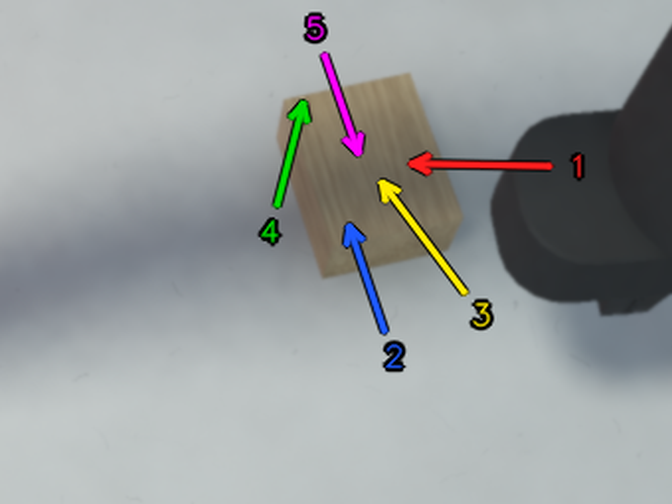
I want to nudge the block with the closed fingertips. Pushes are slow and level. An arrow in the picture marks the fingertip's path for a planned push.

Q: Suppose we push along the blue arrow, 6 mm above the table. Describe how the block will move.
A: It slides, and turns clockwise by about 10° (seen from above).

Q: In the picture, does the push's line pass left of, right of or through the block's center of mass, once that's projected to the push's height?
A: Left of it

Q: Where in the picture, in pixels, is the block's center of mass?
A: (366, 175)

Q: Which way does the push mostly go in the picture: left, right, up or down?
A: up

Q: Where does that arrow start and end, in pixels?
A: From (384, 331) to (349, 226)
